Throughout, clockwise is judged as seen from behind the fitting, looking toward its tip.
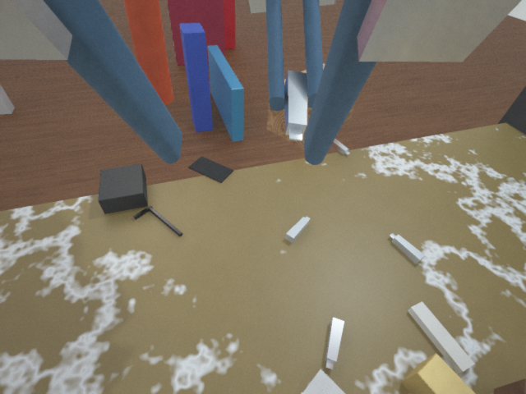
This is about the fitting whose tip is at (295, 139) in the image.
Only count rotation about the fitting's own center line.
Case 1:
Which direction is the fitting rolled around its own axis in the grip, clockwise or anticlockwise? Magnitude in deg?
14° anticlockwise
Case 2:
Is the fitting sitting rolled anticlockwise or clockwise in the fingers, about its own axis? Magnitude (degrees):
14° anticlockwise
